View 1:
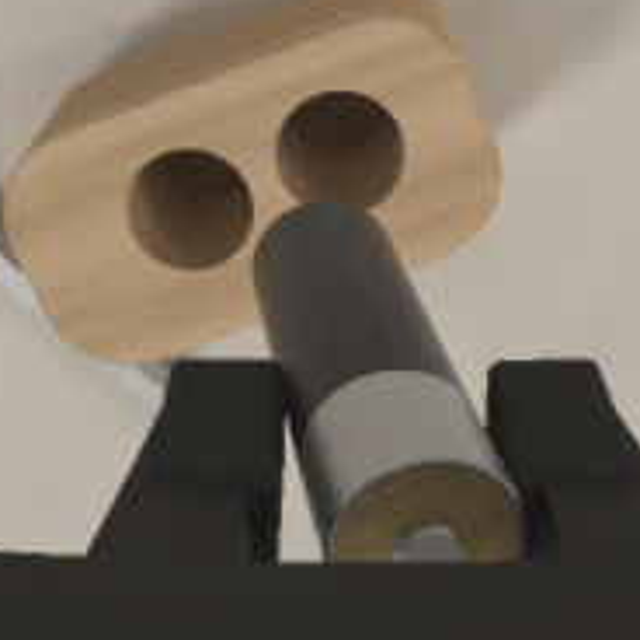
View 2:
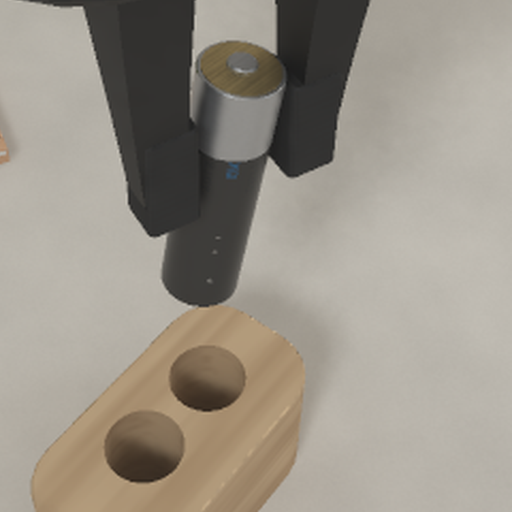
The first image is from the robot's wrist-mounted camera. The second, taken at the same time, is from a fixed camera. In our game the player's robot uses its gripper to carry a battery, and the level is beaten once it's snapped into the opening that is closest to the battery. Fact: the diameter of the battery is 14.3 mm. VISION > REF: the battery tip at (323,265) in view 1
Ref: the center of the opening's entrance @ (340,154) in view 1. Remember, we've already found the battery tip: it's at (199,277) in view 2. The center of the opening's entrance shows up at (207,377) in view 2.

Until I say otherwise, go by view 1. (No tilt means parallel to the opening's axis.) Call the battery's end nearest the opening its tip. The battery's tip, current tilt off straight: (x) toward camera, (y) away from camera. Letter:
x

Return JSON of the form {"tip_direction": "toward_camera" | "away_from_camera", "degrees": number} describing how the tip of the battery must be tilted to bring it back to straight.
{"tip_direction": "away_from_camera", "degrees": 2}

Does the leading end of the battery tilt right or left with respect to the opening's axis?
left

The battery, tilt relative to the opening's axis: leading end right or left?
left

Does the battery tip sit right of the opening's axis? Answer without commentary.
no

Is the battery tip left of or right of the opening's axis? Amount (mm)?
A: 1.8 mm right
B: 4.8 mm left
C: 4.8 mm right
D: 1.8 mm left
D

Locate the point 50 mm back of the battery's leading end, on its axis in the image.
(427,549)

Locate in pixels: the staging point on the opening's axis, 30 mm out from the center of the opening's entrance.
(341,239)

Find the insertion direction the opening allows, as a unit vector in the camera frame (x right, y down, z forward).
[-0.04, -0.22, 0.98]

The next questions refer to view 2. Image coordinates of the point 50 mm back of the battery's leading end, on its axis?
(241,67)

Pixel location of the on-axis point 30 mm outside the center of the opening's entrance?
(206,291)

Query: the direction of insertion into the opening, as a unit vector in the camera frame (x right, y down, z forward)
[0.00, 0.68, 0.73]

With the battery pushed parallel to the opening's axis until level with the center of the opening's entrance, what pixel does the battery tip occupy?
(200,383)

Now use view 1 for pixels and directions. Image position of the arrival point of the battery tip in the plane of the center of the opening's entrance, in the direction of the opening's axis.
(325,157)

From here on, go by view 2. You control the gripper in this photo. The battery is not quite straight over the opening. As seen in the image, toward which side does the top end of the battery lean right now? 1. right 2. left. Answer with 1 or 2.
1

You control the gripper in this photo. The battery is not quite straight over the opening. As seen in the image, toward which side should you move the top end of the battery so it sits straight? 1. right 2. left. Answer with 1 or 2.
2
